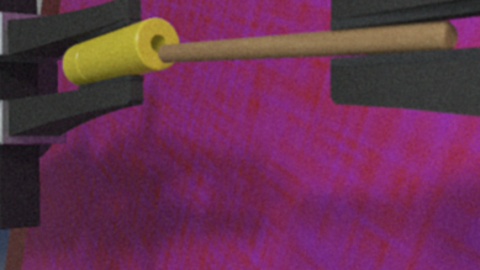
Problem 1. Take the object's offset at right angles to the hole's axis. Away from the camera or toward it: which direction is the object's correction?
Away from the camera.
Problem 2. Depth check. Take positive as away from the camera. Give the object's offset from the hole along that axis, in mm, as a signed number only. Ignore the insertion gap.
-2.9
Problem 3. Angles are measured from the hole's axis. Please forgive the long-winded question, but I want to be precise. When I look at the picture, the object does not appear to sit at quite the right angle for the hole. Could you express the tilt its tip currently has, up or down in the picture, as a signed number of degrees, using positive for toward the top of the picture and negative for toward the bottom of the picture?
+7°
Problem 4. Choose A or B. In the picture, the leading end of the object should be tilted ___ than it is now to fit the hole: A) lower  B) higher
A
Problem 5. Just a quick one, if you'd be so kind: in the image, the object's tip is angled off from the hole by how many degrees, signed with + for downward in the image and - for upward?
-7°
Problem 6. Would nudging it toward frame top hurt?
No
